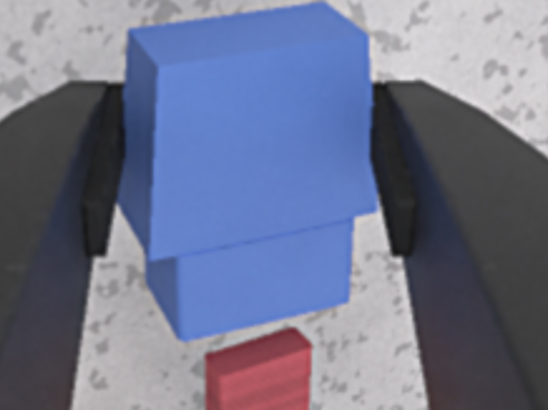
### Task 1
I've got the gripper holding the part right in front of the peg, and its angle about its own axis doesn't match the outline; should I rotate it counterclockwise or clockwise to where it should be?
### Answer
Rotate it 6° counterclockwise.

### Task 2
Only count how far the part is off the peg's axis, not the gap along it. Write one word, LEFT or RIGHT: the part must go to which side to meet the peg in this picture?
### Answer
RIGHT

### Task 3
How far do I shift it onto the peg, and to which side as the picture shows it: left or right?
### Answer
1 mm to the right

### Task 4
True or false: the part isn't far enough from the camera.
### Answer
False

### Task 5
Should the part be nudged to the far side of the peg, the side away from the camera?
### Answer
No

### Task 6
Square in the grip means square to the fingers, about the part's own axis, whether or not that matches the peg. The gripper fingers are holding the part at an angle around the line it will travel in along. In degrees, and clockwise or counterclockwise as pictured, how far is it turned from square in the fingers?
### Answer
21 degrees, counterclockwise

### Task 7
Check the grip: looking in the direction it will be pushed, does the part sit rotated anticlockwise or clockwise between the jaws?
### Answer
It sits rotated anticlockwise between the jaws.
